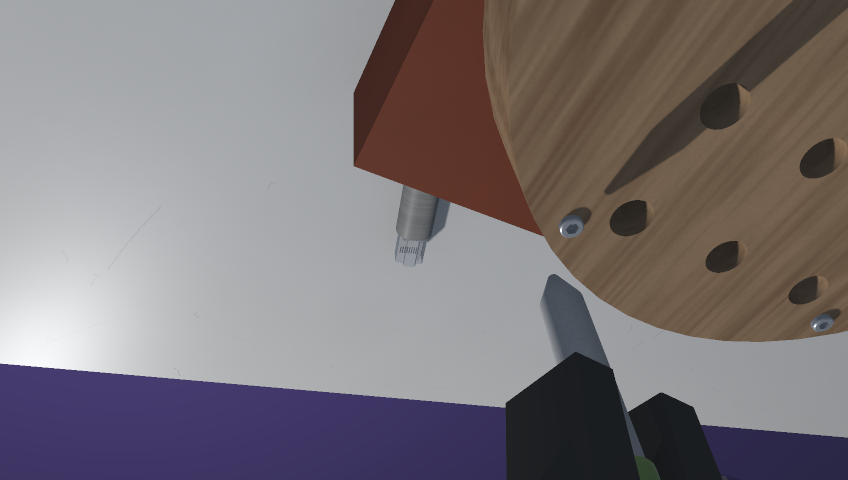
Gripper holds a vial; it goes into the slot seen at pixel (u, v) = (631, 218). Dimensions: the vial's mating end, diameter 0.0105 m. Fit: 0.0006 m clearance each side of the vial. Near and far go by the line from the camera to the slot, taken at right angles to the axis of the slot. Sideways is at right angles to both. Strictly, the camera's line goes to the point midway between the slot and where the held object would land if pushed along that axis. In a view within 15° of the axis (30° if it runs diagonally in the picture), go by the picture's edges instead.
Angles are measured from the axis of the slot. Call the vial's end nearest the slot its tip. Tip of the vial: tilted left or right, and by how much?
Right by 1.7°

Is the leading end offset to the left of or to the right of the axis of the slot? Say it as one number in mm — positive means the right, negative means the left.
-24.2

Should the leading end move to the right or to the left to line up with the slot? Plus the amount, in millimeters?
Right, 24.2 mm

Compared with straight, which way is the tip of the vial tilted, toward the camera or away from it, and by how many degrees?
Away from the camera, 3.3°

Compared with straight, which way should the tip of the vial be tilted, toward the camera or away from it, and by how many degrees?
Toward the camera, 3.3°
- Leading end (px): [553, 278]
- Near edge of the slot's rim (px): [625, 203]
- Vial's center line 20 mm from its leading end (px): [572, 334]
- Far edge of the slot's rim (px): [638, 233]
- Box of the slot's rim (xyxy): [609, 200, 653, 236]
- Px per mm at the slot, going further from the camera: 2.8
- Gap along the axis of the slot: 12.2 mm
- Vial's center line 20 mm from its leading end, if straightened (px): [576, 336]
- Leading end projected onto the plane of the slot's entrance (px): [541, 248]
